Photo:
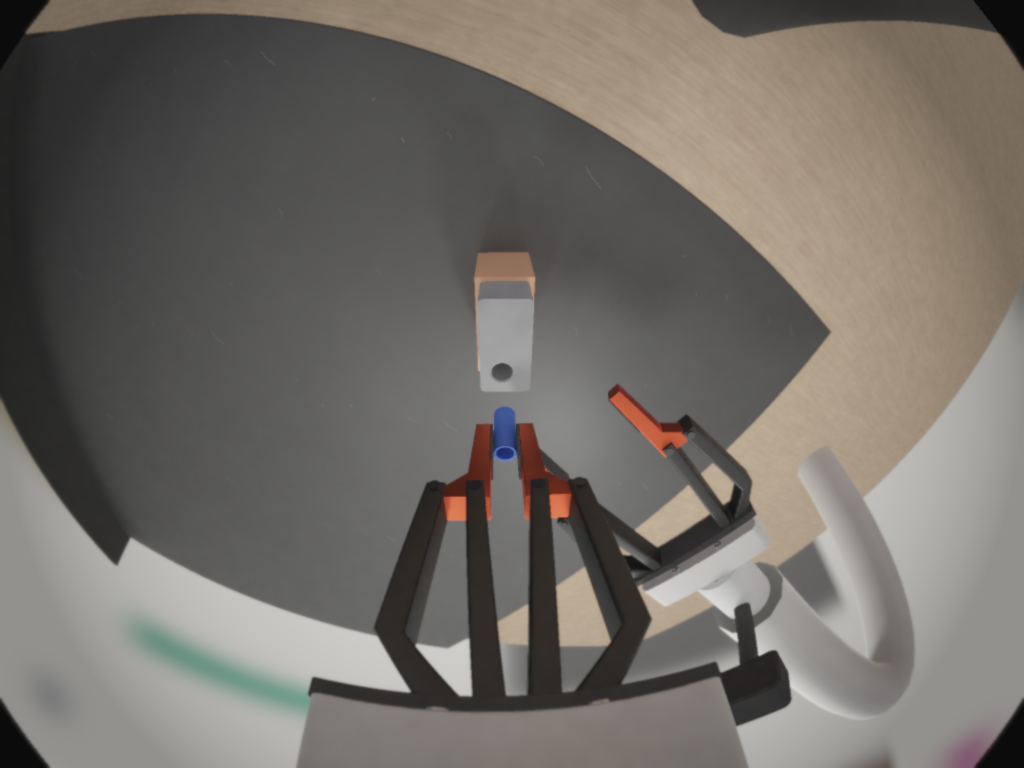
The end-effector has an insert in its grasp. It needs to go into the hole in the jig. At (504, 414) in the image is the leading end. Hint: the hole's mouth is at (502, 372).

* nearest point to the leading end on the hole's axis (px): (503, 411)
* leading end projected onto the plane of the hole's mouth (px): (503, 375)
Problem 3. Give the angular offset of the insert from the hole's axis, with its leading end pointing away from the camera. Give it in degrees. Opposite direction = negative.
1
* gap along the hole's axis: 34 mm
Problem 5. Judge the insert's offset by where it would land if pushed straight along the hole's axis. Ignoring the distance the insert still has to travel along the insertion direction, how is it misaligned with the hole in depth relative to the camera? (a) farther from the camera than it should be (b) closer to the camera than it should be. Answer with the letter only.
a
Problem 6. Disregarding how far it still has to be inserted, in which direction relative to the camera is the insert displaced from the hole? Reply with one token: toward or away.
away
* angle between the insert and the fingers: 10°
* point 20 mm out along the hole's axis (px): (502, 394)
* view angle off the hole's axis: 36°
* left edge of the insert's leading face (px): (494, 414)
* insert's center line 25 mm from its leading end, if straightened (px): (505, 451)
